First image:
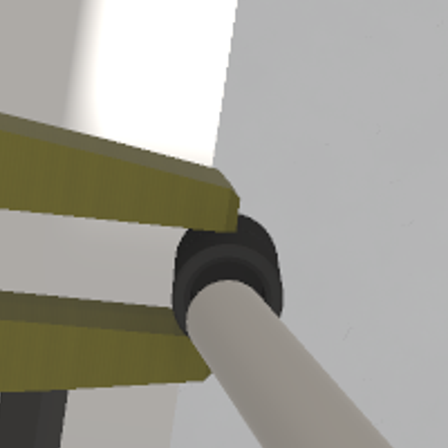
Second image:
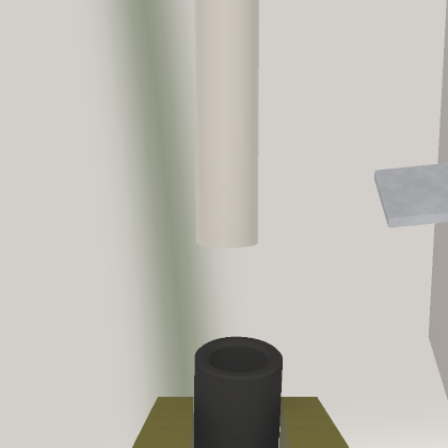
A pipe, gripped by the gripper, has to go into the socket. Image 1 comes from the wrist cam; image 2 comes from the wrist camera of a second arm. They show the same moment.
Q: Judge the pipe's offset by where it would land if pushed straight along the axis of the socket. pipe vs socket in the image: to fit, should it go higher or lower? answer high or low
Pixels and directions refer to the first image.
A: low
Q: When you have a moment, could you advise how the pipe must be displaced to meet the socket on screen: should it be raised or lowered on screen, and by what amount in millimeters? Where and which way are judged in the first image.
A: Lowered, 2.5 mm
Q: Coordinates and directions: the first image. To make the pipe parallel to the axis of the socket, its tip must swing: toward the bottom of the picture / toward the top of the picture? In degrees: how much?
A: 1° down
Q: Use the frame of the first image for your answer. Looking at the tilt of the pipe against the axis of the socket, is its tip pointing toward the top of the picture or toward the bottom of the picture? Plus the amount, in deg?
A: 1° up
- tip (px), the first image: (226, 319)
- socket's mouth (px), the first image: (227, 299)
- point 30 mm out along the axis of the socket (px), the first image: (229, 359)
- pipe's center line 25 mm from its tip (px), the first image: (269, 375)
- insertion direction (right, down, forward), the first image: [-0.10, -0.15, 0.98]
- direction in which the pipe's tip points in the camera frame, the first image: [-0.28, -0.15, 0.95]
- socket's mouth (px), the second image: (238, 355)
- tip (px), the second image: (227, 242)
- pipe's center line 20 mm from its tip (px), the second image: (226, 116)
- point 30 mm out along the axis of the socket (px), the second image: (243, 186)
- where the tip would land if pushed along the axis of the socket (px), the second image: (224, 357)
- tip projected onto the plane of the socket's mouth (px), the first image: (225, 281)
